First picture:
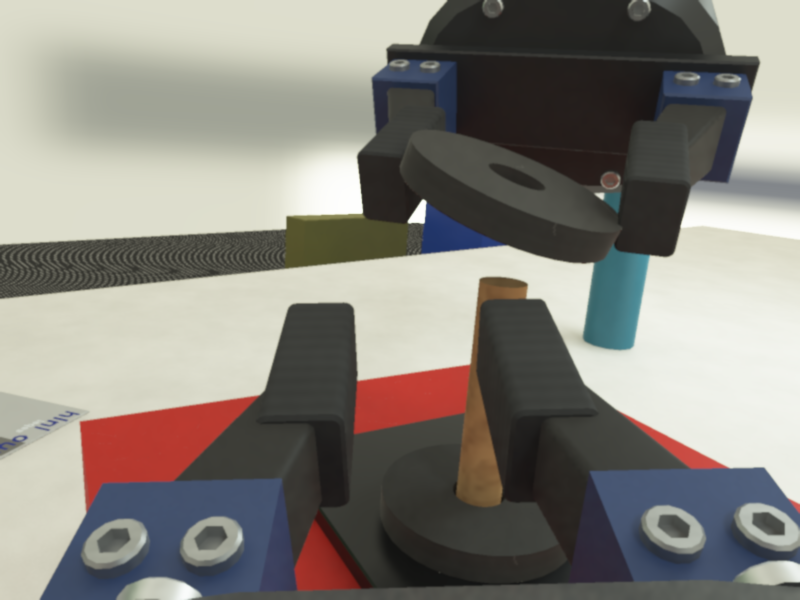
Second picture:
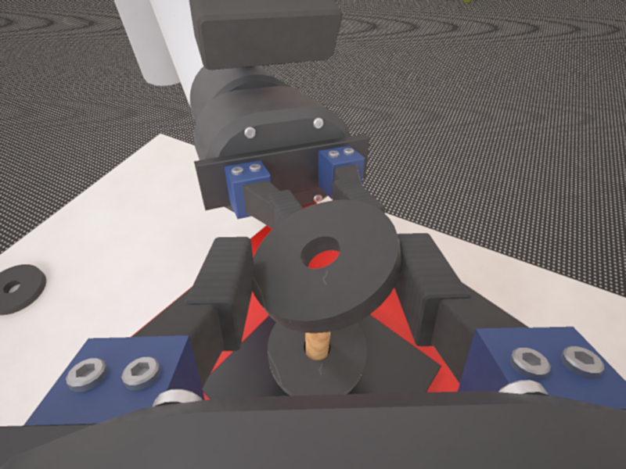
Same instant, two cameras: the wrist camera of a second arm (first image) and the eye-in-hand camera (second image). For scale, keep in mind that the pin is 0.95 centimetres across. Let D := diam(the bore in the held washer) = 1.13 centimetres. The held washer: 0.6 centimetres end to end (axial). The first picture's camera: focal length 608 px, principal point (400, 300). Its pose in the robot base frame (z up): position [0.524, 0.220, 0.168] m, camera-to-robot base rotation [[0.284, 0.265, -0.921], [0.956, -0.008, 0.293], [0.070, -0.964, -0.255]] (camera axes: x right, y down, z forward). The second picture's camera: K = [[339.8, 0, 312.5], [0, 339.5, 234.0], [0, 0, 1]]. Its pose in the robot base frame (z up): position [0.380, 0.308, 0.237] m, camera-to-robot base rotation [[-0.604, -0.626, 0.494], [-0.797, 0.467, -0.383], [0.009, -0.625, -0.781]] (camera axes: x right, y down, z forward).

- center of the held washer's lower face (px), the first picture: (503, 206)
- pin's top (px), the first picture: (503, 281)
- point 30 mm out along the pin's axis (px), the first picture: (522, 122)
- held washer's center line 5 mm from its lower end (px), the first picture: (514, 182)
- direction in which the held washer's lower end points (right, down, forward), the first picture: [-0.34, 0.83, 0.45]
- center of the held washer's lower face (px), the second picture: (326, 265)
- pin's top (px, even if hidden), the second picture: (319, 292)
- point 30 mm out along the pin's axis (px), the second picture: (322, 233)
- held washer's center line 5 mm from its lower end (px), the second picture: (321, 254)
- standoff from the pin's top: 15 mm
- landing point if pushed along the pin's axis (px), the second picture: (324, 291)
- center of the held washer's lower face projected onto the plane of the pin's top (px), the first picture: (494, 281)

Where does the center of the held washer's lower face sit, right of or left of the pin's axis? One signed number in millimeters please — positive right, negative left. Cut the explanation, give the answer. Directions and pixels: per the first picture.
-2

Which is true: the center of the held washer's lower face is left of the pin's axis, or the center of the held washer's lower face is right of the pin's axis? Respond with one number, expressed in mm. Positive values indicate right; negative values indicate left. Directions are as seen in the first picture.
-2

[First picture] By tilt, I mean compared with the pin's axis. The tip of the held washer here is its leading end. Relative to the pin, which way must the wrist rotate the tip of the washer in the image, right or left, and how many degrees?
Right, 18 degrees

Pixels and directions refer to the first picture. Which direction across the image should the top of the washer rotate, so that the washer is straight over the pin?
Left

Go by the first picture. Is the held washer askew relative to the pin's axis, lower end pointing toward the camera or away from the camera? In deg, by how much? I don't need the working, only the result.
away, 10 degrees

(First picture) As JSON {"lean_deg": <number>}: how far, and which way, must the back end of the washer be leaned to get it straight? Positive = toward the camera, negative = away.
{"lean_deg": -10}

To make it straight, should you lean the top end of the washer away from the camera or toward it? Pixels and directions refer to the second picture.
toward

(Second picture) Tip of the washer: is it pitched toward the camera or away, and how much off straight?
Toward, 6°
